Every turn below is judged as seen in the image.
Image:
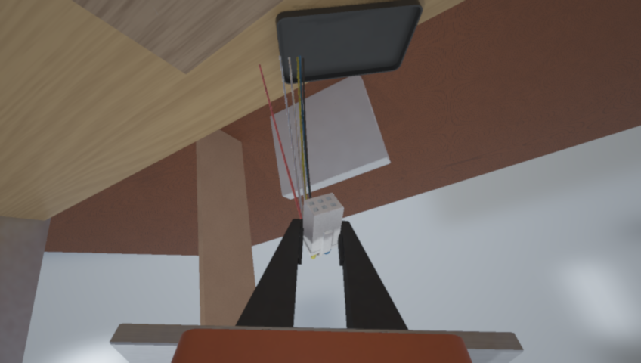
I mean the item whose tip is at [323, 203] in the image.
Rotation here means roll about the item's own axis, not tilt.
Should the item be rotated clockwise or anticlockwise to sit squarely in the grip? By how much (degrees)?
26 degrees clockwise
